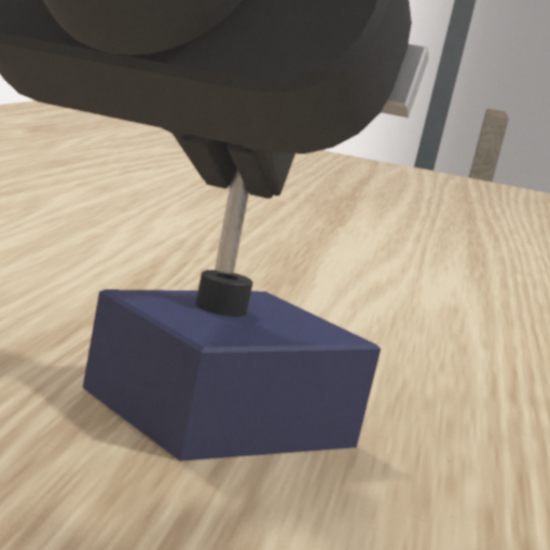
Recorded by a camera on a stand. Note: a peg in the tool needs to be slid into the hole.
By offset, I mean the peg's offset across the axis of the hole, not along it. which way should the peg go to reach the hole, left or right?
right
